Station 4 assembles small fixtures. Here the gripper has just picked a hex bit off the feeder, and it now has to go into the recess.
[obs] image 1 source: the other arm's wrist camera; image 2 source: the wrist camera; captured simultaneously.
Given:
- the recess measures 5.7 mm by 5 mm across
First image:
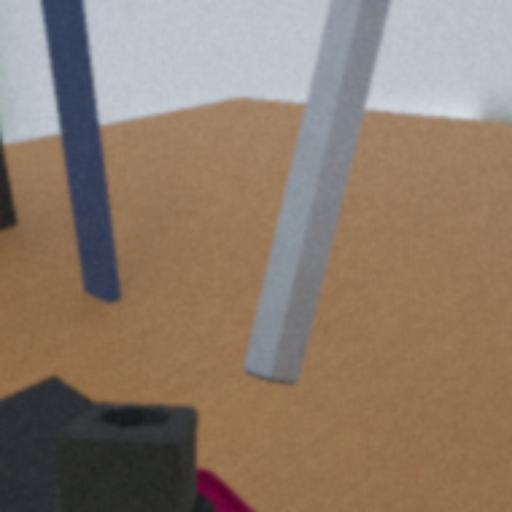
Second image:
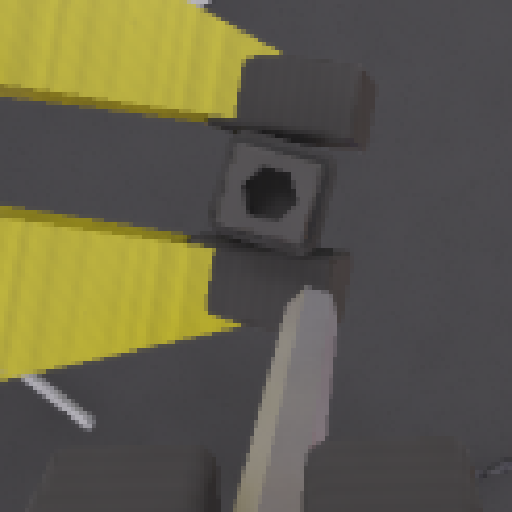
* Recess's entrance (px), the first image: (133, 417)
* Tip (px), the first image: (270, 376)
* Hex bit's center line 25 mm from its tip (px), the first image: (347, 56)
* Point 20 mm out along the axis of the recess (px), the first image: (136, 124)
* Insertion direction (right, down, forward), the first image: [-0.02, 1.00, 0.07]
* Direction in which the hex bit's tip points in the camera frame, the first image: [-0.22, 0.97, 0.08]
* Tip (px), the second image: (312, 310)
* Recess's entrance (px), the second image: (269, 194)
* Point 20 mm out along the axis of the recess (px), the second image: (254, 199)
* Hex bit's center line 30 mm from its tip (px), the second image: (285, 464)
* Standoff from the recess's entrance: 1.9 mm
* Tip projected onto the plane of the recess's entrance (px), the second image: (312, 307)
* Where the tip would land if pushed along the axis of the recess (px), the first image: (269, 400)
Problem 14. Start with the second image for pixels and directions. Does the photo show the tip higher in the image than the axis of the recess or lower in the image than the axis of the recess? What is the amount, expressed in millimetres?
Lower, 10.8 mm
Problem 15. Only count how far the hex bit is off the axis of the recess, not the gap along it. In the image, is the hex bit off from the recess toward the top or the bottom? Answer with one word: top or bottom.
bottom
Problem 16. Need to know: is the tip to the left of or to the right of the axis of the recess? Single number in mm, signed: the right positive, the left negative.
+4.2
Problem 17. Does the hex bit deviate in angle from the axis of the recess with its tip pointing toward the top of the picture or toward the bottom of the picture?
Up
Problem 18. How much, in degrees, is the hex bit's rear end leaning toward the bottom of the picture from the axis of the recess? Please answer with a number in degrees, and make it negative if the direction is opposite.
+11
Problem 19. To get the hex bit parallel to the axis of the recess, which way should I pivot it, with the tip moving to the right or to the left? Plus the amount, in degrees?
Left, 3 degrees
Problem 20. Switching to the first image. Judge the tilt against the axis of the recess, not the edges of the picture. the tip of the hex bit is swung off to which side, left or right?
left
